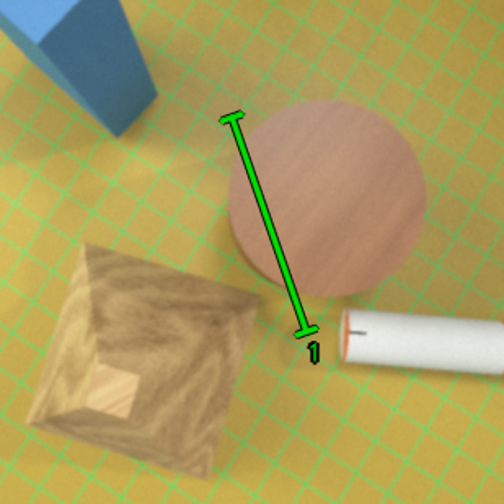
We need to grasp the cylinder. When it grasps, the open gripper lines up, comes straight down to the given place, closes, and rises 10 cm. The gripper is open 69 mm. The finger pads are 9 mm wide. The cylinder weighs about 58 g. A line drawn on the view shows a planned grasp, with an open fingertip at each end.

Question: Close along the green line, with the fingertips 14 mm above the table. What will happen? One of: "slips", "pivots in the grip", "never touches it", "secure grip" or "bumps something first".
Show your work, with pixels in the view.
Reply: Open fingertips: (231, 117) and (306, 331)
Way in: clear.
The fingers overlap it by 36 mm from their tips.
Width at the pads: 48 mm
Once gripped, the pads press on it about 5° from head-on.
Weight: about 58 g
Center of mass: (314, 206), 13 mm horizontally from the middle of where it's gripped
The pads can hold that.
Answer: secure grip
